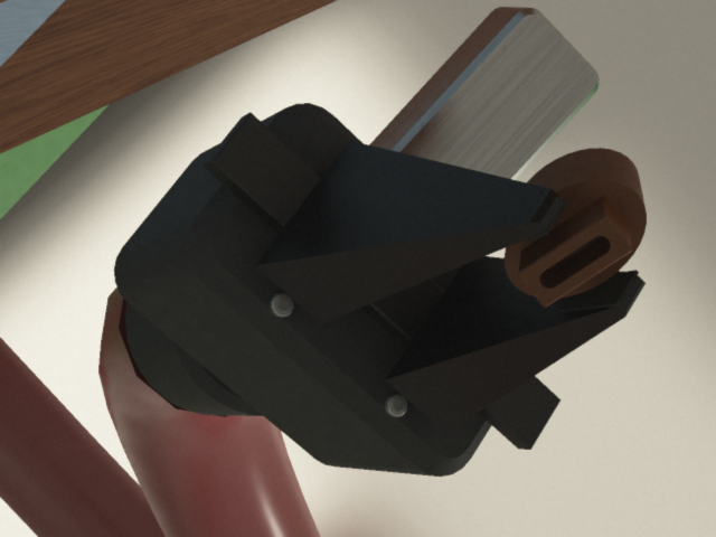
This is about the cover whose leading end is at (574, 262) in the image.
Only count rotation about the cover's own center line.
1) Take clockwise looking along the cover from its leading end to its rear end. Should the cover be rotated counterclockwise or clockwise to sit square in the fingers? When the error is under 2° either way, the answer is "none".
Counterclockwise
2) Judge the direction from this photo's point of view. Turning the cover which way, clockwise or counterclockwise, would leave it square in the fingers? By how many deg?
Counterclockwise, 6°
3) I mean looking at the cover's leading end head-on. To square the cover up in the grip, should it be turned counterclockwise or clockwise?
Counterclockwise
